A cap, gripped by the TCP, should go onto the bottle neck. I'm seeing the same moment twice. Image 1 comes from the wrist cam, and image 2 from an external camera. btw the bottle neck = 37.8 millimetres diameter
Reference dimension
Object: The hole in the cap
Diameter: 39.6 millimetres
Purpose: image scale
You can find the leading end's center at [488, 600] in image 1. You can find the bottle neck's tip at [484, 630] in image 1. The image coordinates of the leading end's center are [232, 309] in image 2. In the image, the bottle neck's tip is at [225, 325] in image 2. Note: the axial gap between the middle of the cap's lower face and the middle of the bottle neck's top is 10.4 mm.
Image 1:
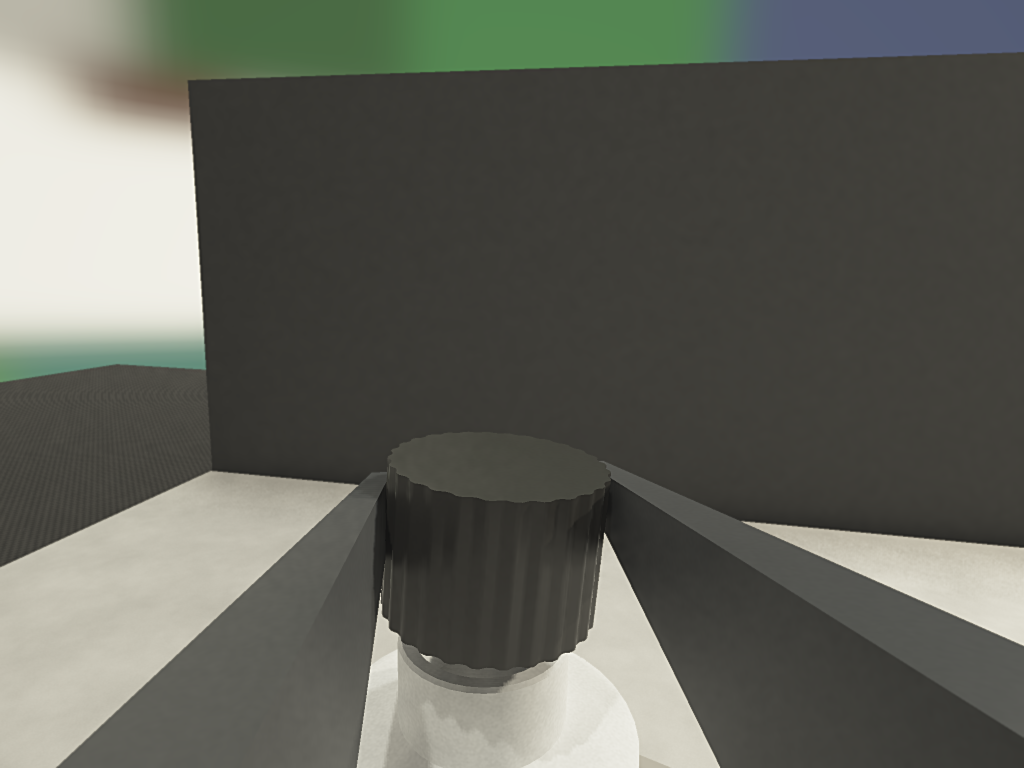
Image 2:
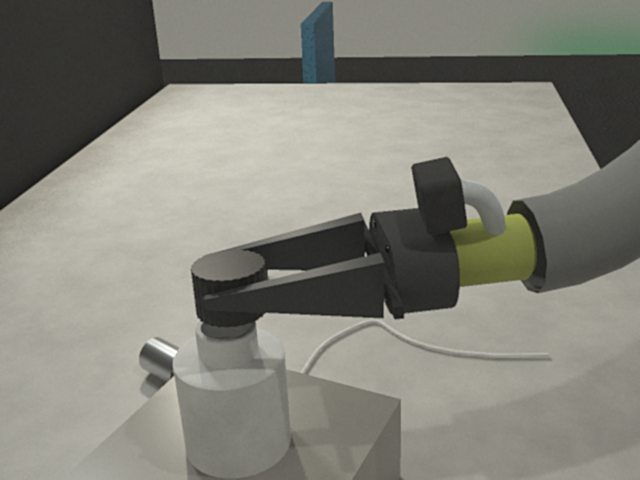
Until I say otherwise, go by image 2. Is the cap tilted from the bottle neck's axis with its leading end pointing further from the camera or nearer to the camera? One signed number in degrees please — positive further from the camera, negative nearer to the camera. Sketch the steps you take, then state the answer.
If it were straight, the cap would be seen about 60° from end-on
It's seen about 63° from end-on
Its rear end leans 63 - 60 = 3° further from the camera, so its leading end points nearer to the camera
Final answer: -3
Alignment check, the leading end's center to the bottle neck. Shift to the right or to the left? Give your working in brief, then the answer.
Leading end at [232, 309], bottle neck at [225, 325]
Gap along the axis ≈ 10.4 mm
Pushed straight on, it lands at [234, 324]
Its miss has a component of 8.5 px to the right
Scale that way ≈ 1.64 px/mm
Offset = 8.5 / 1.64 = 5.2 mm
Final answer: Left
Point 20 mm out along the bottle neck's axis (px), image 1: [486, 546]
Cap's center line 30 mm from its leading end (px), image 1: [499, 463]
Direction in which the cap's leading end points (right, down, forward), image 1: [-0.08, 0.98, 0.17]
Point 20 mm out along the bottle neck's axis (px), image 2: [222, 297]
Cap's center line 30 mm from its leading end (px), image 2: [227, 265]
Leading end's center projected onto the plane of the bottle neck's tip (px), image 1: [487, 645]
